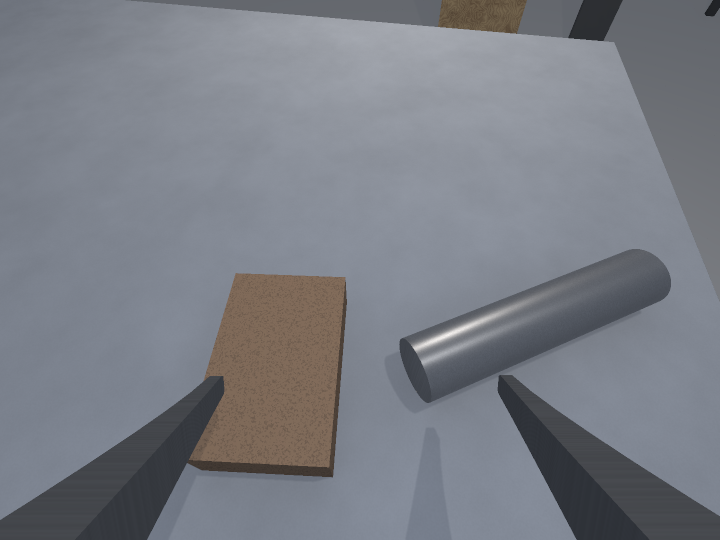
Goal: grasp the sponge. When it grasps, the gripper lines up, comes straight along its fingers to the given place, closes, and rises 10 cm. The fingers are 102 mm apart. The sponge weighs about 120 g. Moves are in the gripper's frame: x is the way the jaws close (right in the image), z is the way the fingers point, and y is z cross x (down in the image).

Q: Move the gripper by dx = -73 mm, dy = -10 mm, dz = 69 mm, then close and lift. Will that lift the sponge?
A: No.
